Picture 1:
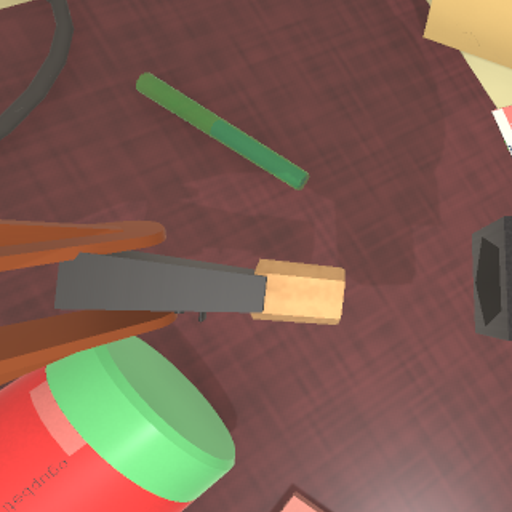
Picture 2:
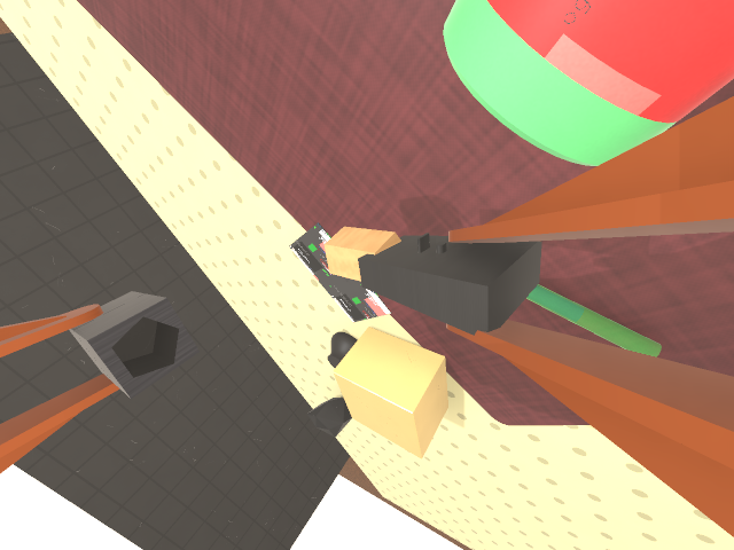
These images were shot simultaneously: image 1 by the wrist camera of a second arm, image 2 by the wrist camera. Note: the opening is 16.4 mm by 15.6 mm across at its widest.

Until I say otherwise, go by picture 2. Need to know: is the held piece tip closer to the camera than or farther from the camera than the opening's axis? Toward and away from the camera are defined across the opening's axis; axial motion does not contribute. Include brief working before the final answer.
Picture 2: tip at (341, 251), opening at (149, 346)
Picture 1: tip at (341, 297), opening at (487, 281)
Let g be the gap along the axis, d the offset away from picture 2's camera, and s the offset downward in picture 2
s ≈ -34.8 mm
In picture 2 it looks 29.6 mm out along the axis: 0.33 g + 0.84 d + 0.43 s = 29.6
In picture 1 it looks 40.1 mm out along the axis: 0.96 g + 0.23 d - 0.16 s = 40.1
Solving: g = 25.7 mm, d = 43.0 mm
Final answer: Farther
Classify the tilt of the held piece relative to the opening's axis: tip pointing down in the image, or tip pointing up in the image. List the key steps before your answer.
Tip at (341, 251)
50 mm back along its center line: (487, 278)
If it were straight, that would be at (491, 247)
The difference has a component of 31.2 px down in the image
At about 4.23 px/mm, that's 31.2 / 4.23 = 7.4 mm
Its rear end leans asin(7.4 / 50) = 9° that way, so its tip points up in the image
Final answer: Up
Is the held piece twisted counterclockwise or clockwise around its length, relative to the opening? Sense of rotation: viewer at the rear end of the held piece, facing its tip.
Clockwise
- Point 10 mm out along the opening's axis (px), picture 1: (431, 282)
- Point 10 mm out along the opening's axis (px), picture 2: (162, 353)
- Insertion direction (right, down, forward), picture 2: [-0.75, -0.02, 0.66]
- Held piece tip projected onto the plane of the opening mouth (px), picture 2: (294, 253)
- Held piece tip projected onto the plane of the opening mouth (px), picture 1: (433, 294)
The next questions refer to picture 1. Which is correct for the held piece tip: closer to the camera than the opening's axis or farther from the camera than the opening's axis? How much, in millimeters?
55.6 mm farther
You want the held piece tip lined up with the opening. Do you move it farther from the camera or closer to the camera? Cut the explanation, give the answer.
Closer
